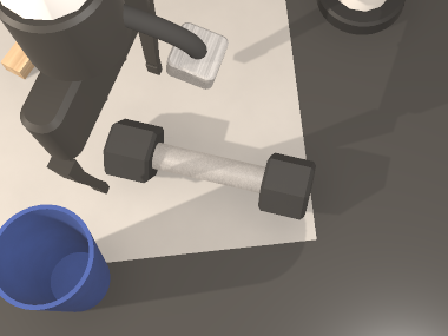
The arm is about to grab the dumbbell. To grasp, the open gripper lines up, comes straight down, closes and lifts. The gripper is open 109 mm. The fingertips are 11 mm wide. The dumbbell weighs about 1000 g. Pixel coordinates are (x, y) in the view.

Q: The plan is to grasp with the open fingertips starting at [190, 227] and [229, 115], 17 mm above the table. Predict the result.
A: It's held firmly, and lifts cleanly.
